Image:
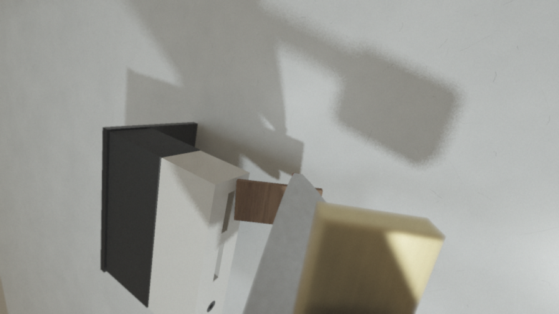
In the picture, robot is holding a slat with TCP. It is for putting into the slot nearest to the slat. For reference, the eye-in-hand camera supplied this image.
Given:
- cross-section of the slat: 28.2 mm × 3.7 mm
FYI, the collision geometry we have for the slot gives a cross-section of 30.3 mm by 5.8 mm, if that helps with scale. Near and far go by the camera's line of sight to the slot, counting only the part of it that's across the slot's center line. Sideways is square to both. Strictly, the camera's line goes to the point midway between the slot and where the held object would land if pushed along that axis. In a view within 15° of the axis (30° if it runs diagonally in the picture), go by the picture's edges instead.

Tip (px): [235, 199]
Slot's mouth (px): [228, 212]
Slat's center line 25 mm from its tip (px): [273, 204]
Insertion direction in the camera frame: [-0.84, -0.33, 0.42]
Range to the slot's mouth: 17.9 cm
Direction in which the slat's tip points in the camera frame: [-0.99, -0.12, 0.00]
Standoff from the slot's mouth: 2.2 mm
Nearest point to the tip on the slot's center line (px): [230, 214]
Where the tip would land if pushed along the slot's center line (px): [233, 198]
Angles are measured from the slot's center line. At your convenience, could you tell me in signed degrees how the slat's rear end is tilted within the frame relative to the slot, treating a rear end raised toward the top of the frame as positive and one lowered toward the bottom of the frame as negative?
+20.8°
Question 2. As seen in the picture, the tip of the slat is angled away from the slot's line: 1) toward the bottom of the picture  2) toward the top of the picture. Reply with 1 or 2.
1
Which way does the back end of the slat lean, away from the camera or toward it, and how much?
Away from the camera, 20.5 degrees.
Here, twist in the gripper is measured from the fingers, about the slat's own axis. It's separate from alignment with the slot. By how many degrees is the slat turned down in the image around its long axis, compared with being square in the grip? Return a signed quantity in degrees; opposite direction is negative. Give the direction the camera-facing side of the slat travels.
-0.4
